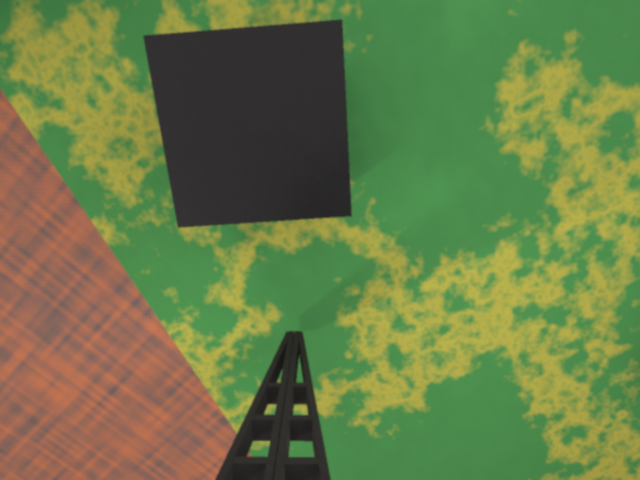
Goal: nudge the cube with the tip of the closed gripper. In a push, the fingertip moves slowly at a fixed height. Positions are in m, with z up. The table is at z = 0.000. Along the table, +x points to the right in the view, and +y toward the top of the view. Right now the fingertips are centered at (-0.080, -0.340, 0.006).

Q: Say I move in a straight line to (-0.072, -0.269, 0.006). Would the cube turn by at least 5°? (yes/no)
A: yes

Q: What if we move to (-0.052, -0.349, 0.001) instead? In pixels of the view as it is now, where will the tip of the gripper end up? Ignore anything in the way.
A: (373, 354)

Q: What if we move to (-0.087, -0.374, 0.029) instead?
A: (270, 474)

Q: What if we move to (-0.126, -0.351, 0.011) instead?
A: (158, 375)
